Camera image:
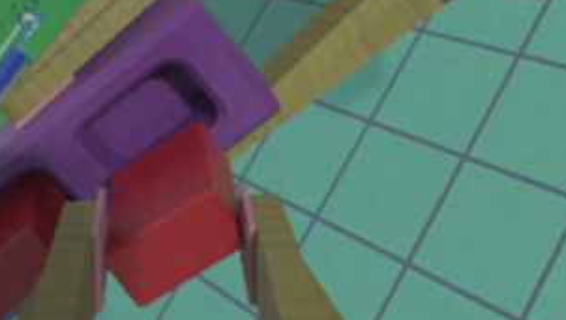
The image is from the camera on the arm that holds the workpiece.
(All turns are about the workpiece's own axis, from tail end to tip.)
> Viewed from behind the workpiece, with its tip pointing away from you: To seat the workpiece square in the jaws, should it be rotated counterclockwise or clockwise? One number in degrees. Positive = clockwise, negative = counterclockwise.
32
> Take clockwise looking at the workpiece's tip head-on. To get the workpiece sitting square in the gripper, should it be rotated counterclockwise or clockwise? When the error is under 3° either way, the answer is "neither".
counterclockwise
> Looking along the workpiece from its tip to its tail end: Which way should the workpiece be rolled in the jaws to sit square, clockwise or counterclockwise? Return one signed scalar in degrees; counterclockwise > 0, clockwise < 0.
32
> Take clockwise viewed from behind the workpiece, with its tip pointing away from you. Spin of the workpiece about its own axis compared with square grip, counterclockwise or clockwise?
counterclockwise
